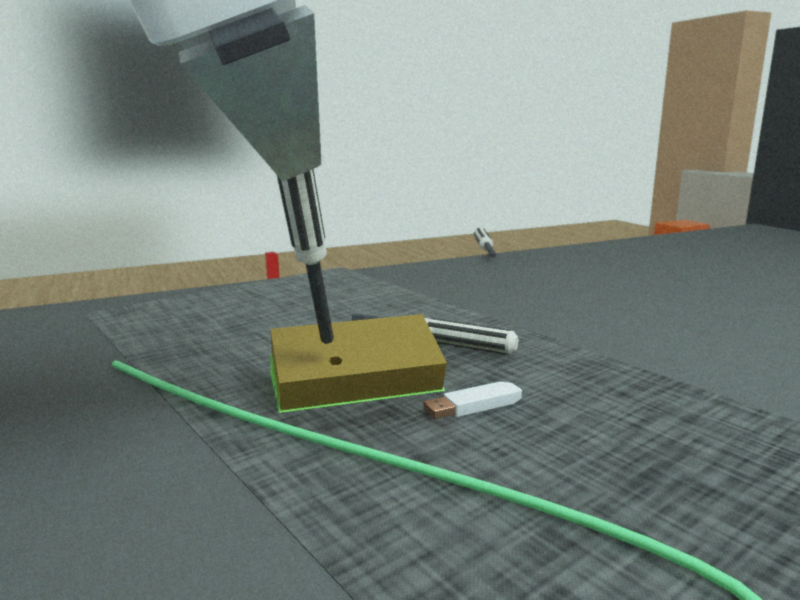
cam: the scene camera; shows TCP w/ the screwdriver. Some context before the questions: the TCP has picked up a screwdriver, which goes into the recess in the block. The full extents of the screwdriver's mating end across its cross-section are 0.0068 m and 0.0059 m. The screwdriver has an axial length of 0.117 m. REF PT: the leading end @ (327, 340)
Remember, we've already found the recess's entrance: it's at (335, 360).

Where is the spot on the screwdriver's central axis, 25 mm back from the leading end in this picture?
(320, 300)
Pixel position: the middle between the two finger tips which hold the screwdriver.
(296, 162)
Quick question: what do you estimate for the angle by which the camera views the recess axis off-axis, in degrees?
50 degrees
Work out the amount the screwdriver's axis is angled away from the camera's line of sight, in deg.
51 degrees
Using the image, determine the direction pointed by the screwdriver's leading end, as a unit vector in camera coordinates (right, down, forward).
[0.08, 0.80, 0.60]
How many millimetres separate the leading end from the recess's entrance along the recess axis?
12.4 mm
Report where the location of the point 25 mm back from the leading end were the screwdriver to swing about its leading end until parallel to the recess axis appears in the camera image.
(328, 299)
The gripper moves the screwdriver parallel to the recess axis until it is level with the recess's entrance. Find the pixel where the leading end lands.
(327, 359)
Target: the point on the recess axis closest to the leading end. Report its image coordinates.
(336, 341)
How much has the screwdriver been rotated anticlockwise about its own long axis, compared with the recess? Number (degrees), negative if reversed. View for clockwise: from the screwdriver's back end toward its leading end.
3
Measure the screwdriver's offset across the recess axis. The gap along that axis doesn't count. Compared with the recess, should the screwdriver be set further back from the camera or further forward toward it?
Further forward
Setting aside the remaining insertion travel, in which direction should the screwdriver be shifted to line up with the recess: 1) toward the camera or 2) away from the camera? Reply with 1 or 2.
1
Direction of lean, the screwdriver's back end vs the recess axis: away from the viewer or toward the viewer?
Toward
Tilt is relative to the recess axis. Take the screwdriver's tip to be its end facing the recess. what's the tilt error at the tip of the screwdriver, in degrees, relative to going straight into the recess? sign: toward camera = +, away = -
-2°
